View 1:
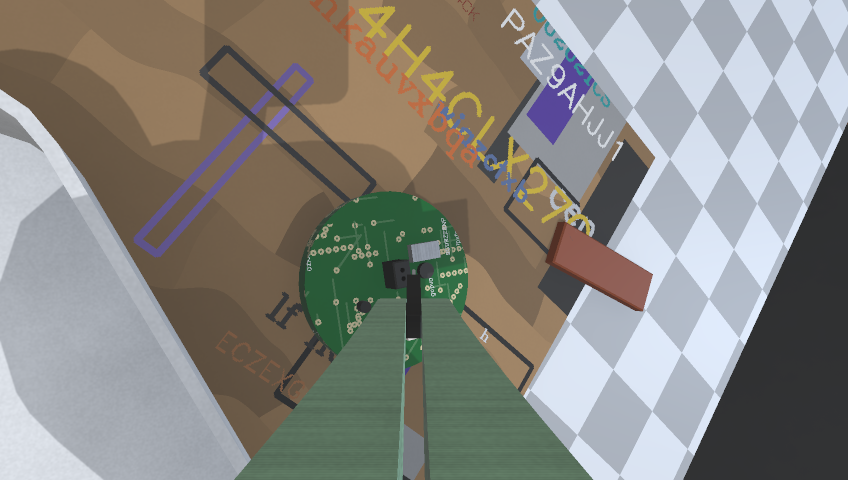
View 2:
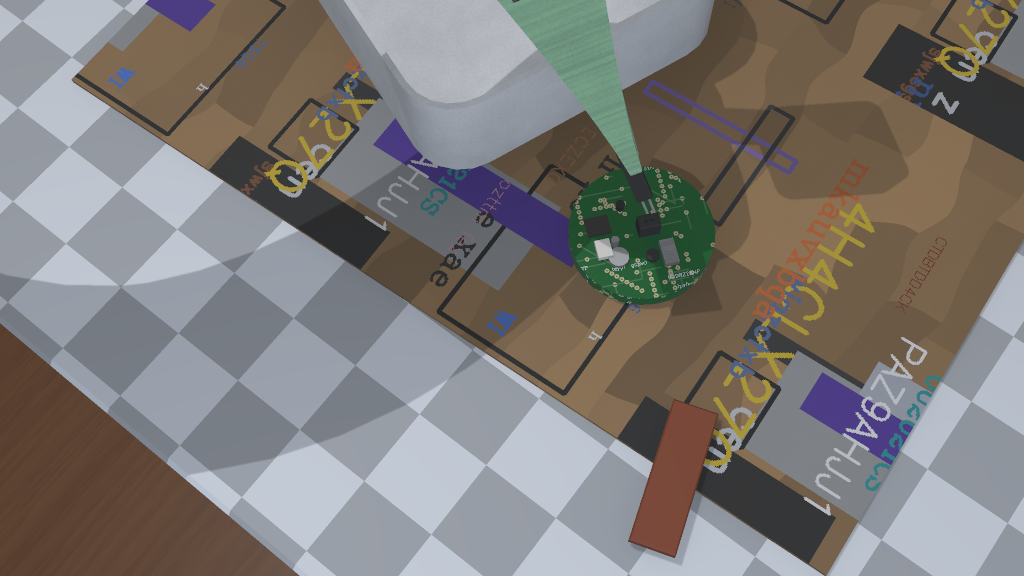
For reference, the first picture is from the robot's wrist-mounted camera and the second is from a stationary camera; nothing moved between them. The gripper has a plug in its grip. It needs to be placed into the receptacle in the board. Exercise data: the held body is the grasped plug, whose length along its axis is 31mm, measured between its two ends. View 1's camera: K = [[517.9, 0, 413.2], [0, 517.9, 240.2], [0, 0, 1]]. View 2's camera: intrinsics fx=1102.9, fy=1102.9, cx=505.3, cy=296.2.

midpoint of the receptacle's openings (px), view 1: (403, 274)
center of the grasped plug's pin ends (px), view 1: (413, 275)
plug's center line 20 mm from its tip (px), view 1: (413, 306)
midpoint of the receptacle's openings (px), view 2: (649, 220)
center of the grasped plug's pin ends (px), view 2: (650, 212)
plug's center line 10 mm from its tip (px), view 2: (641, 191)
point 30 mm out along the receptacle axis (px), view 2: (656, 182)
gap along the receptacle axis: 6.8 mm
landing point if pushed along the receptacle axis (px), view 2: (649, 220)
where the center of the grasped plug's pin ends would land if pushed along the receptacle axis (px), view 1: (403, 274)
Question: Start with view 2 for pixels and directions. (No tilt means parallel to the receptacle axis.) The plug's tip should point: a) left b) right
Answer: a
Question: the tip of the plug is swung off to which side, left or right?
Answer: right
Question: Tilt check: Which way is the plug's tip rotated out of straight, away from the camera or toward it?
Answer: The tip is rotated 21.5° toward the camera.
